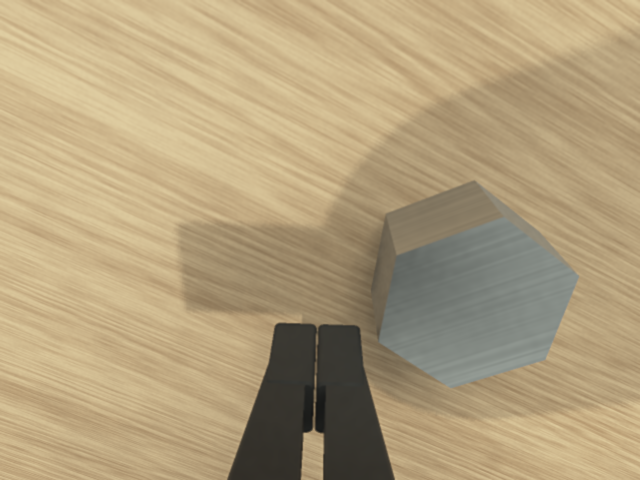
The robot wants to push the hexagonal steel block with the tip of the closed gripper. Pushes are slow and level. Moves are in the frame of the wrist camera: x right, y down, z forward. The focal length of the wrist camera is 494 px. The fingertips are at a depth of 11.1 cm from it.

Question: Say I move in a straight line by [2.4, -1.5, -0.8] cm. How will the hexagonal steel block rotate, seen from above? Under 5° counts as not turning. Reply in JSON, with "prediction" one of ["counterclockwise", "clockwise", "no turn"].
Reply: {"prediction": "clockwise"}

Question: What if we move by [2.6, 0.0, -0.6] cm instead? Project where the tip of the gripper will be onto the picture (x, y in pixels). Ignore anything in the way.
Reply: [436, 352]
